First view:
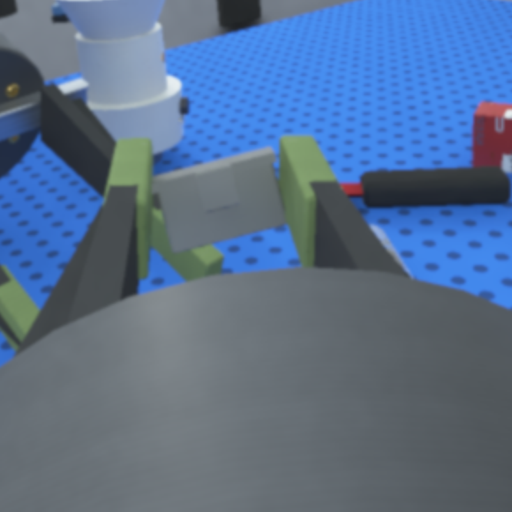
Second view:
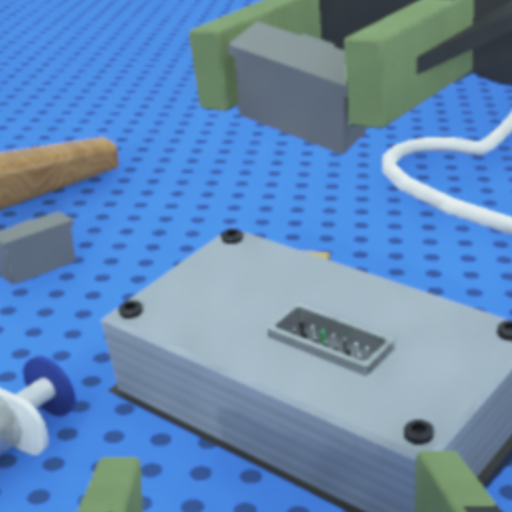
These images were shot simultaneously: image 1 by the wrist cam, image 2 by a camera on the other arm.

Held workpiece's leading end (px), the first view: [229, 234]
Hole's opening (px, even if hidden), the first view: [234, 450]
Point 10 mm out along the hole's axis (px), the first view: [230, 409]
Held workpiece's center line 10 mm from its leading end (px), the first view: [217, 187]
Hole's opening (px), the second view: [329, 333]
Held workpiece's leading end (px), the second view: [301, 124]
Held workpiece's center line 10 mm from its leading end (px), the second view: [301, 77]
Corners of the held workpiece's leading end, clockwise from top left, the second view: [237, 115], [262, 93], [367, 132], [343, 157]
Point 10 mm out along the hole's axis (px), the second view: [327, 296]
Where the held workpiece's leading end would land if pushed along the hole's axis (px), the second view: [314, 330]
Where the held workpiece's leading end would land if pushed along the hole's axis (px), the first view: [250, 446]
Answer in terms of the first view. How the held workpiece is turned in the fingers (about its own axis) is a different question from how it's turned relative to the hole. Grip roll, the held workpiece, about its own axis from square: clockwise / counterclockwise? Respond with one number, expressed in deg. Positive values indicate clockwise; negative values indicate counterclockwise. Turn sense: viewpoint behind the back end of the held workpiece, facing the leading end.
+1
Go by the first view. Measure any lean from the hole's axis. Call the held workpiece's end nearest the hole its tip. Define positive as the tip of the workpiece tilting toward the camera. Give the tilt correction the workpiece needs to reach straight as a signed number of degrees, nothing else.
-7
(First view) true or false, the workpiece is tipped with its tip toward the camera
true
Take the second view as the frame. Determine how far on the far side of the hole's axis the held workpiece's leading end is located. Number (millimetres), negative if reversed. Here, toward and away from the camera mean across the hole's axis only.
+1.3
